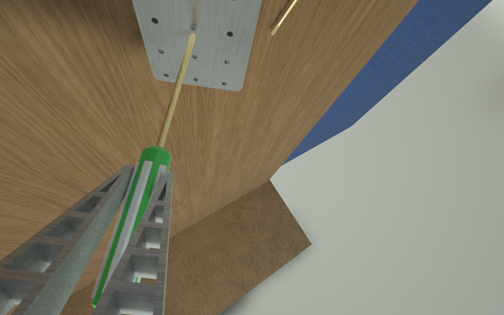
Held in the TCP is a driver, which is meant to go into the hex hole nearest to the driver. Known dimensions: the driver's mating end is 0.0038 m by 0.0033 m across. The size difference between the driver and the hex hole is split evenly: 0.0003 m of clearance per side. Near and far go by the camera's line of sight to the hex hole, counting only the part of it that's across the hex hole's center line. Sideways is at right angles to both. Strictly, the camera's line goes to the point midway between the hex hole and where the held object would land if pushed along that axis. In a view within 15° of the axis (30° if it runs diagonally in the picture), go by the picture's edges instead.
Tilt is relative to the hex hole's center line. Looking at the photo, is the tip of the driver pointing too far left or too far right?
It's pointing too far right.
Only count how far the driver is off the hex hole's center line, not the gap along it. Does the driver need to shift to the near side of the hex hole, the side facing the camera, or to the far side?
near
